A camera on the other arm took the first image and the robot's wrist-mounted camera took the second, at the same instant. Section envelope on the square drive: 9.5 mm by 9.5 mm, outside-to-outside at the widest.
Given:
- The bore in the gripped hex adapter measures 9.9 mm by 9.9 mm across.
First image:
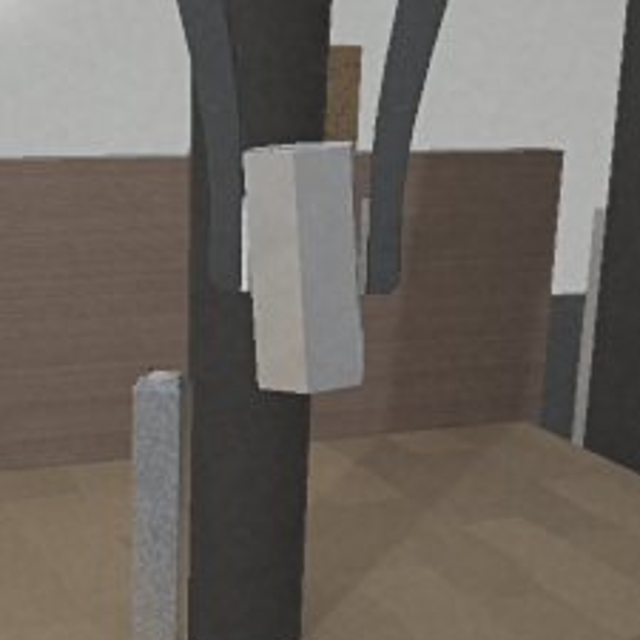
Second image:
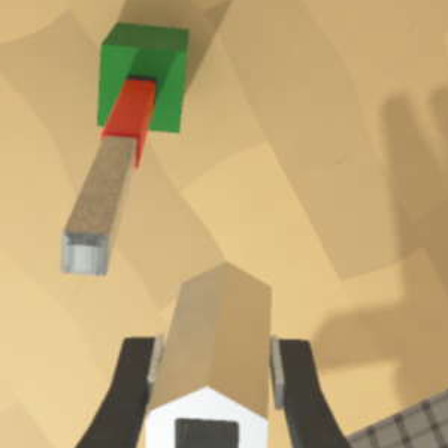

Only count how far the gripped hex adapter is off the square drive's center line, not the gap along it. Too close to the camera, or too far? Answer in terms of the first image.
Too close.
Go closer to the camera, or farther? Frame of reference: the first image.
Farther.
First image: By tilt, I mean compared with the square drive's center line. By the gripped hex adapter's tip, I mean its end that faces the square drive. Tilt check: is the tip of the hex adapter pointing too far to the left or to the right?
right
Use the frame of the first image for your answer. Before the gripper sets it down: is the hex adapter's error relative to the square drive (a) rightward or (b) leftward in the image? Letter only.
a
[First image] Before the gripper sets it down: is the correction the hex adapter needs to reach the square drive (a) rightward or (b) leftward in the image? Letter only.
b
